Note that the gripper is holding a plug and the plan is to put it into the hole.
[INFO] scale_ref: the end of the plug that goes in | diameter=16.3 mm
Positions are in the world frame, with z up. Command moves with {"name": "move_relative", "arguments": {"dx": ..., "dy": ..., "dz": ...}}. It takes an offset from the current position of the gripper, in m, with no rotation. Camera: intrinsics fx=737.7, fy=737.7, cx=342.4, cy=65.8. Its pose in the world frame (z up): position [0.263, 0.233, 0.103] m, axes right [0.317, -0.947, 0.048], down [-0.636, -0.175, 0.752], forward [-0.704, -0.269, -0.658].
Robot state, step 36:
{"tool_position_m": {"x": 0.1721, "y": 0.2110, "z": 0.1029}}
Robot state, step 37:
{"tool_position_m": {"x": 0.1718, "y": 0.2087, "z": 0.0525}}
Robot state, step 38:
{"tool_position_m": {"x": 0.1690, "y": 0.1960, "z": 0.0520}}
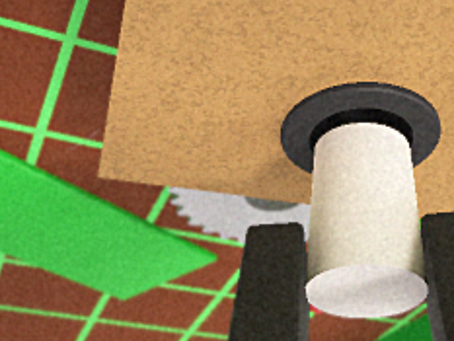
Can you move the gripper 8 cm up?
{"name": "move_relative", "arguments": {"dx": 0.0000, "dy": 0.0000, "dz": 0.0800}}

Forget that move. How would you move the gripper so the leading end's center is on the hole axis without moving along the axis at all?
{"name": "move_relative", "arguments": {"dx": 0.0002, "dy": 0.0001, "dz": 0.0000}}
